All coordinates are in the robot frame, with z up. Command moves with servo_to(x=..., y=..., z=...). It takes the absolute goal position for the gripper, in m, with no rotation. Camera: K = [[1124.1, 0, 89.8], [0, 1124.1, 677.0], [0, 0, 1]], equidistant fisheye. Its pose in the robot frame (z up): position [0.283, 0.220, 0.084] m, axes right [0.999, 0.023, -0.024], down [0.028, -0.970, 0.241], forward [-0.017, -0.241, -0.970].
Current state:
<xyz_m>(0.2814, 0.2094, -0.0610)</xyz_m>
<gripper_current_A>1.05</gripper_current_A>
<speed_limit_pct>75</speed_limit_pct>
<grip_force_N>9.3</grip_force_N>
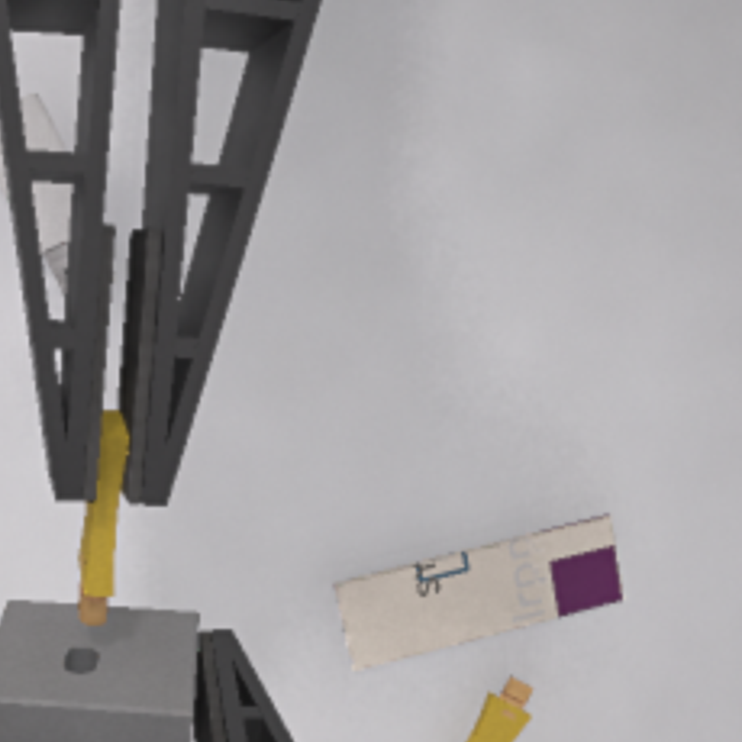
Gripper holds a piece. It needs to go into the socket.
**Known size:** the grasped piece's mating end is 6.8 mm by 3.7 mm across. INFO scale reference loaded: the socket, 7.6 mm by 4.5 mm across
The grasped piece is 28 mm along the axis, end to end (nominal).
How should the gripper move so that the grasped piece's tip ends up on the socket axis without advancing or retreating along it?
servo_to(x=0.2802, y=0.2087, z=-0.0588)
